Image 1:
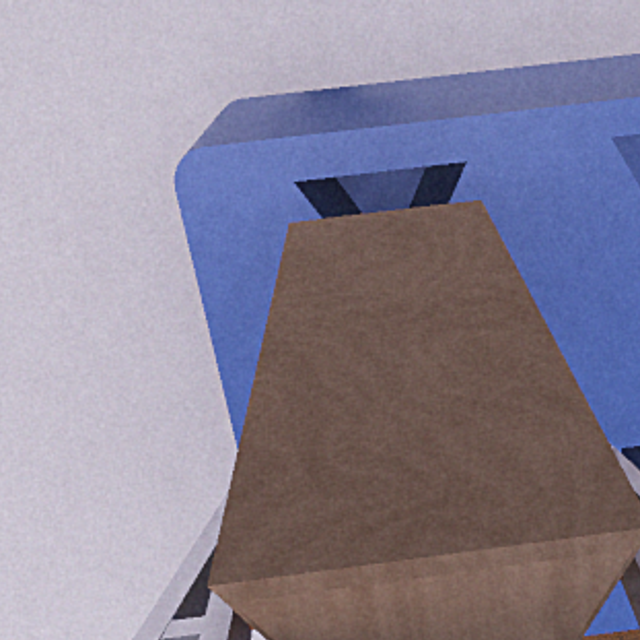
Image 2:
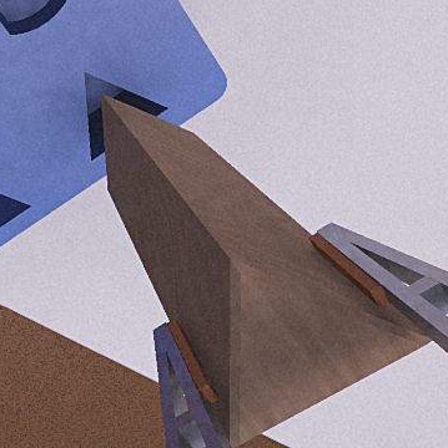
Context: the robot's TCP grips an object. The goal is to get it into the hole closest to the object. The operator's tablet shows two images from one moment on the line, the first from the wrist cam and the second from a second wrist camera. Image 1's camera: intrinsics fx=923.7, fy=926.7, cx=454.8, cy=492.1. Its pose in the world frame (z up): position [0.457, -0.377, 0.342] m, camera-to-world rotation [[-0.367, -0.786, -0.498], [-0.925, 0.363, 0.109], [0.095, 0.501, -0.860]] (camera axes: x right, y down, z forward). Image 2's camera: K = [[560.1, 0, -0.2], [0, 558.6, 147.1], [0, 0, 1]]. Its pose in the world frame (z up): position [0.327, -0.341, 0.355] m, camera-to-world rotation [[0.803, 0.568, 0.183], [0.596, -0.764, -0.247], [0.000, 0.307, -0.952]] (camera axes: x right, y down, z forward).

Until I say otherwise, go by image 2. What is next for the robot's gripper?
It's lined up and straight, so slide it straight in.
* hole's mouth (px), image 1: (387, 222)
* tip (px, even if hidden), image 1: (392, 264)
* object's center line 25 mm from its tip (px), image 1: (397, 304)
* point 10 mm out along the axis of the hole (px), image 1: (388, 233)
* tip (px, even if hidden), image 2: (133, 138)
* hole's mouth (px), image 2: (114, 114)
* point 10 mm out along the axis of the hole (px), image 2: (119, 120)
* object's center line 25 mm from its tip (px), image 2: (150, 160)
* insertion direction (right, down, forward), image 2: [0.00, -0.31, 0.95]
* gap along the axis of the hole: 36 mm
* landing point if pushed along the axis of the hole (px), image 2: (114, 115)
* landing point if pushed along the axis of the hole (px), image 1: (387, 221)
